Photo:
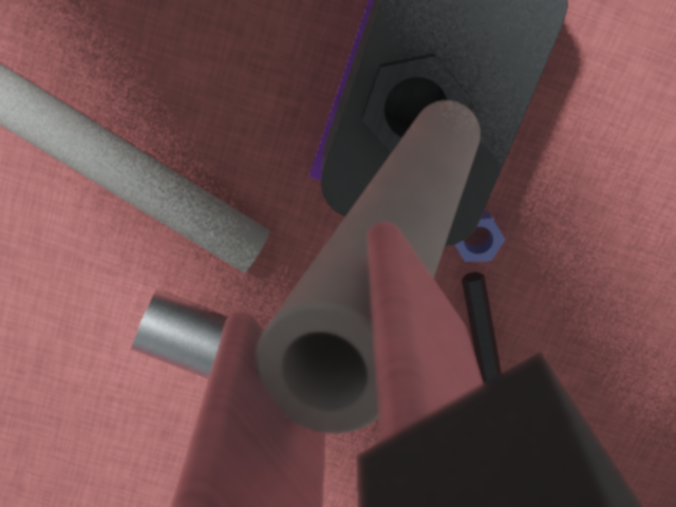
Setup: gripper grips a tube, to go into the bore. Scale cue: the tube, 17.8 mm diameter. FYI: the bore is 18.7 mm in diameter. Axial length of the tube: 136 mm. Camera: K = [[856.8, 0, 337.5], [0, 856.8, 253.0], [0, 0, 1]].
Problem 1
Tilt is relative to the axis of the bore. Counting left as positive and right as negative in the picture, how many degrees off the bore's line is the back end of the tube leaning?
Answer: 12°
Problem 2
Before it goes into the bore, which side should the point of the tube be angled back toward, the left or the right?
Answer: It should be angled back toward the left.
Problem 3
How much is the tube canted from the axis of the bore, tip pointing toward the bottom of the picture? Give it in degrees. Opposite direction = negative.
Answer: 1
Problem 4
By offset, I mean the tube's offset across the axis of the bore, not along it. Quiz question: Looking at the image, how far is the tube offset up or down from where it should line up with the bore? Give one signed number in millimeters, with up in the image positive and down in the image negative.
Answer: -1.7 mm
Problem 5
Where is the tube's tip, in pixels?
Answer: [446, 134]
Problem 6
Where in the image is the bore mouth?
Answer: [416, 109]
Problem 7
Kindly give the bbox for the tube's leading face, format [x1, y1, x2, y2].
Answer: [413, 100, 480, 166]
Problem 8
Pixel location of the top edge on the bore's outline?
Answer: [417, 76]
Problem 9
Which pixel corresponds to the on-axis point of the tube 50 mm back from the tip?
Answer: [420, 183]
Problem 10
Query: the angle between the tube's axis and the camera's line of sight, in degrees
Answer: 14°
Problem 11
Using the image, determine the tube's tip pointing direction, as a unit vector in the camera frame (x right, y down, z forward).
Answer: [0.22, -0.34, 0.91]
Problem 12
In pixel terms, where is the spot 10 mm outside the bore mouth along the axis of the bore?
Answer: [419, 116]
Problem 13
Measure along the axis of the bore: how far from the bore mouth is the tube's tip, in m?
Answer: Hard to tell when looking along the axis: about 0.0190 to 0.0450 m. A look from the side would settle it.
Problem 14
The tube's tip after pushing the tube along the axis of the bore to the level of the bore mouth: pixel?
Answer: [437, 115]
